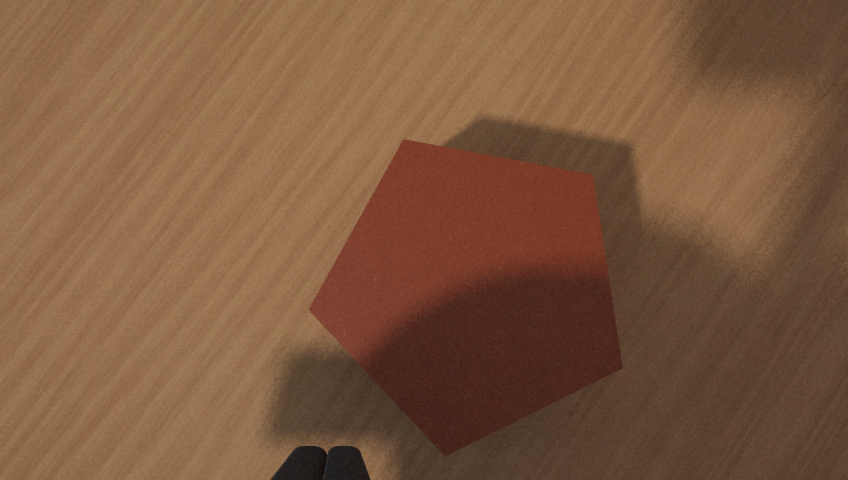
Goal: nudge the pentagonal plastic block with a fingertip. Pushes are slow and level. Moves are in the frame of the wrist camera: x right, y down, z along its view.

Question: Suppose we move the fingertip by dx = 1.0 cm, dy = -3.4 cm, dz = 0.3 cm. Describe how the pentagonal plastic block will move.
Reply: It slides, and turns clockwise by about 30° (seen from above).
